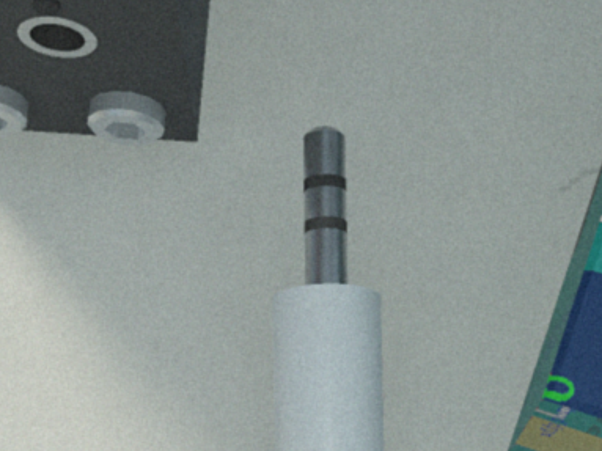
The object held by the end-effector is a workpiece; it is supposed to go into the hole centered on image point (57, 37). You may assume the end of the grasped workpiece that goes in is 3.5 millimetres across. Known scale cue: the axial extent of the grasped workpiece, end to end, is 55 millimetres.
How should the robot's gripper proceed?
Tilt the workpiece's rear end 5.4° left and 4.2° towards the camera, pivoting on its tip. Move the workpiece 21.6 mm left and 7.9 mm towards the camera. Then guide it straight in.
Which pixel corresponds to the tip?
[324, 131]
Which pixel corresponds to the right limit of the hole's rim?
[85, 40]
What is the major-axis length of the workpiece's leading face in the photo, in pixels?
30 px
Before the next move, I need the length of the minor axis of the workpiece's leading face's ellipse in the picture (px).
11 px
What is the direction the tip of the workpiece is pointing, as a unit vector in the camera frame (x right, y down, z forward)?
[-0.01, -1.00, 0.10]
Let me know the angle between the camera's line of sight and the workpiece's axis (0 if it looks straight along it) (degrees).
69.4°
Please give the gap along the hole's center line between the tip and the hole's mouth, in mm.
1.3 mm
